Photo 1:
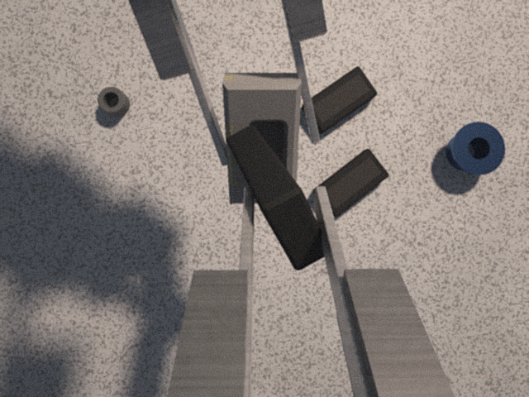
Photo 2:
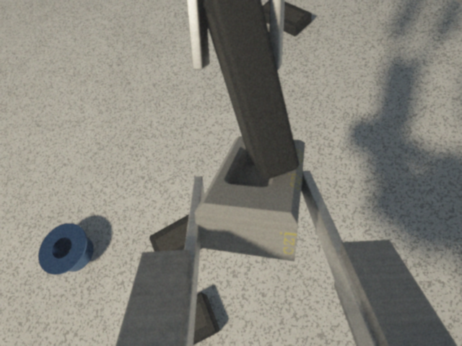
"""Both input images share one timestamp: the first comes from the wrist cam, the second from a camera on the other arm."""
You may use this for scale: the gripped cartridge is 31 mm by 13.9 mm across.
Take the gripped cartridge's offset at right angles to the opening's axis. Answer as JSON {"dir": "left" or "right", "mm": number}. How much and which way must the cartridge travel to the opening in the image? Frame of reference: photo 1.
{"dir": "right", "mm": 6.6}

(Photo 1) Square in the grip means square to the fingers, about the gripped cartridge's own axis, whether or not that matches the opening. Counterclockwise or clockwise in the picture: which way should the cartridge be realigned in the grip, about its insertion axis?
clockwise

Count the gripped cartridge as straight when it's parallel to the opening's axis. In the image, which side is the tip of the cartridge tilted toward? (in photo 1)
Left

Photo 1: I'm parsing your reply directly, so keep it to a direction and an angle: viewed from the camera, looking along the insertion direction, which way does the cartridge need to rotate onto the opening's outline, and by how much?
clockwise 24°

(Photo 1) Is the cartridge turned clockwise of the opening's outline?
No.

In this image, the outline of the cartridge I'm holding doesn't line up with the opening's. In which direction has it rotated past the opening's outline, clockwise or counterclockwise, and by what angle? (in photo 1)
Counterclockwise, 24°.

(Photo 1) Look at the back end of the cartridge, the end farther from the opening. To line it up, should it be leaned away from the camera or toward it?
Away
